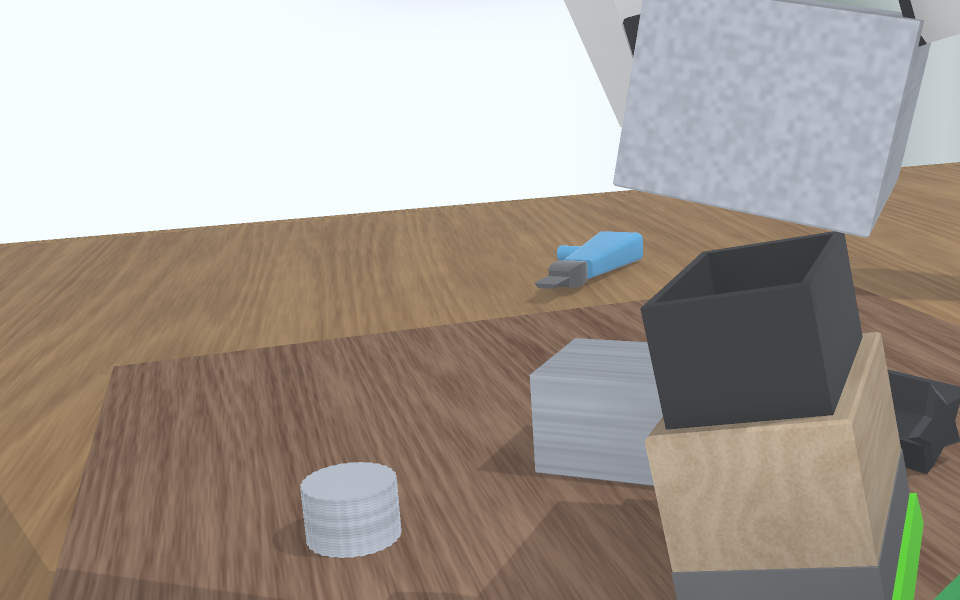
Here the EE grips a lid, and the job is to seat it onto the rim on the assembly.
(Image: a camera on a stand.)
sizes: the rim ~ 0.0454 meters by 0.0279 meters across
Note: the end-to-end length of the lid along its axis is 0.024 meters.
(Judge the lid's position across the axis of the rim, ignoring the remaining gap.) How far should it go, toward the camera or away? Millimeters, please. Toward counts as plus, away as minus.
-43 mm

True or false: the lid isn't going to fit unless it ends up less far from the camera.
False

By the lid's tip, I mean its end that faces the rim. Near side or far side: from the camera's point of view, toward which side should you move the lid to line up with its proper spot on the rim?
Far side

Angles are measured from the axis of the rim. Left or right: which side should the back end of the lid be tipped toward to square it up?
Left

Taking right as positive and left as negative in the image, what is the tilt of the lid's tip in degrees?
-21.4°

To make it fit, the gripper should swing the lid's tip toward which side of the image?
Right

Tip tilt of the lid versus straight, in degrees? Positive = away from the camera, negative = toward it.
+3.9°

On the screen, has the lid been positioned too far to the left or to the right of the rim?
It has been positioned too far to the right.

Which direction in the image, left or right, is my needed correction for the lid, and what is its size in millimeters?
Left, 5 mm
